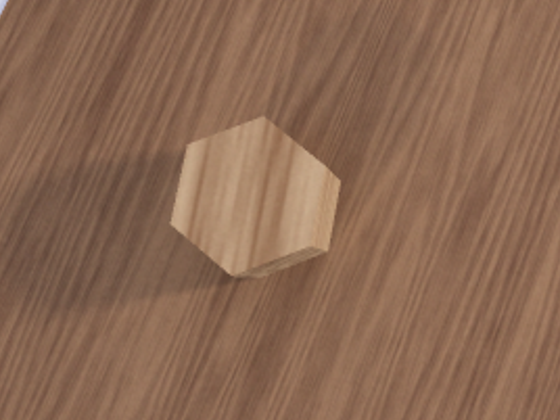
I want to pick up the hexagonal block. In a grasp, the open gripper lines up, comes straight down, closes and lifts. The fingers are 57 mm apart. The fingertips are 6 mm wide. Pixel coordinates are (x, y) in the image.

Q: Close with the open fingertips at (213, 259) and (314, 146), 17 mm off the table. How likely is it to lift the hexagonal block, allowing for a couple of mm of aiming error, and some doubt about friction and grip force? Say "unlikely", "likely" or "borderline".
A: likely
